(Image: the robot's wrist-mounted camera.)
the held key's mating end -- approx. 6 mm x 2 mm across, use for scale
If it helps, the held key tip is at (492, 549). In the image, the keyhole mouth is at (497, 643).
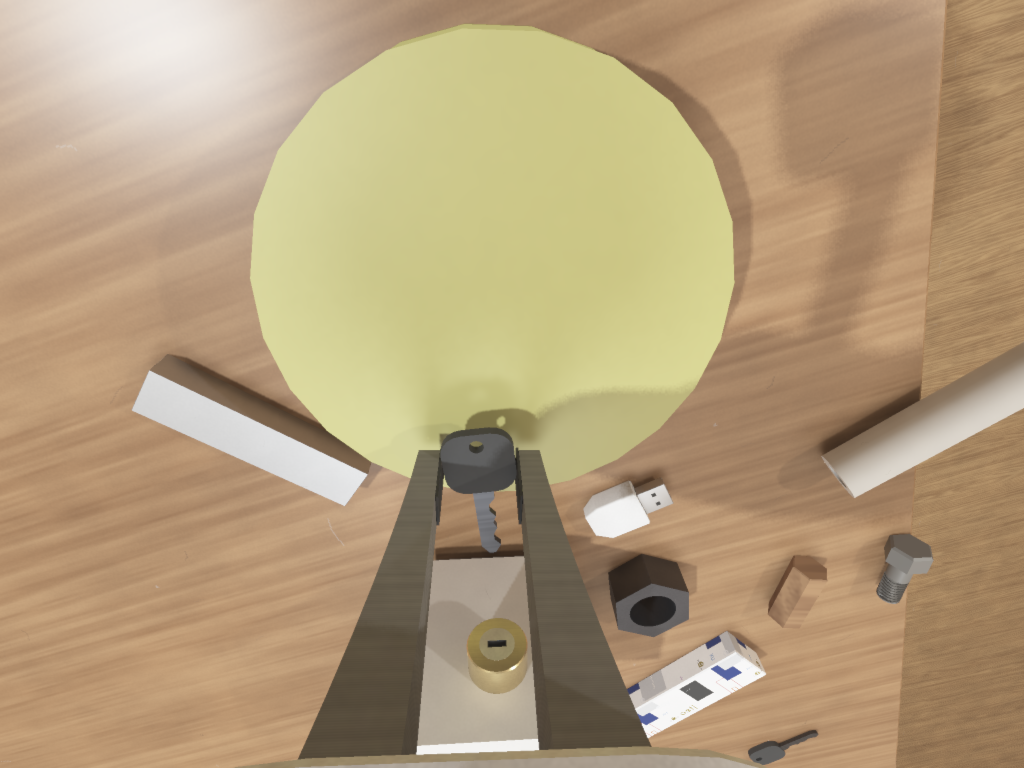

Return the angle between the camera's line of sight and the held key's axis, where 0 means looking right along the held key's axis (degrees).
43.4°
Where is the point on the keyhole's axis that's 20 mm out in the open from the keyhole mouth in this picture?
(495, 604)
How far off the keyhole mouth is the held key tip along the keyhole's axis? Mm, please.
41.4 mm
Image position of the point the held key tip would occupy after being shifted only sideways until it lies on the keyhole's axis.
(493, 557)
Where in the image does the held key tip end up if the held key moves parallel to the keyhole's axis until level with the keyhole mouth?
(496, 636)
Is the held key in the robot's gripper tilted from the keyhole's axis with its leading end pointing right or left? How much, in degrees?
Right, 4.7°
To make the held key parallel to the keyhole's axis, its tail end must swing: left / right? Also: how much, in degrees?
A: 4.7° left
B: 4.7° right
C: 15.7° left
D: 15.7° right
B
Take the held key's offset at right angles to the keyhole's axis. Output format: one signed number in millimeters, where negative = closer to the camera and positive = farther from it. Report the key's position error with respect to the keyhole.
2.9
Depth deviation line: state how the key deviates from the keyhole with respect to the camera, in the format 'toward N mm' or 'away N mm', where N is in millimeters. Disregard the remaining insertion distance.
away 2.9 mm
